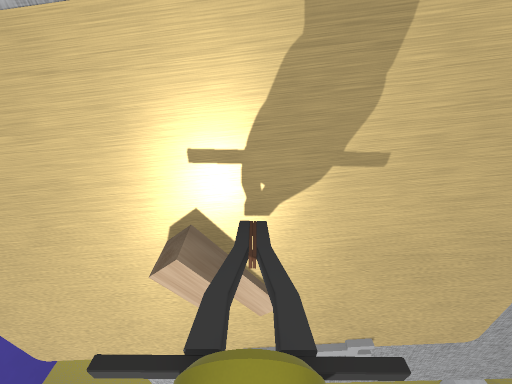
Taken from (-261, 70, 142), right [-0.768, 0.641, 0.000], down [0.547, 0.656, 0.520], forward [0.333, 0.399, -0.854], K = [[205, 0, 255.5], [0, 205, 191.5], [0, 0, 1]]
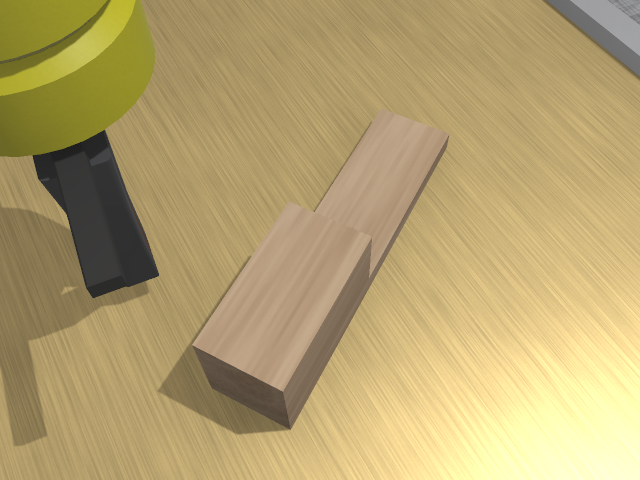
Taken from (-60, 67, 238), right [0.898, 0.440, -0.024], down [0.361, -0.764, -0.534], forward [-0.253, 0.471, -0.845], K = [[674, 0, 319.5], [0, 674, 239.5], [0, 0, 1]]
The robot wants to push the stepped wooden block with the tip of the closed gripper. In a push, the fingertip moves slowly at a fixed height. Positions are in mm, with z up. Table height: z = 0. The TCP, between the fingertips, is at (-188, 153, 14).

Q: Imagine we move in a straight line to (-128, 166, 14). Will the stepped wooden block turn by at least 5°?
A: Yes.
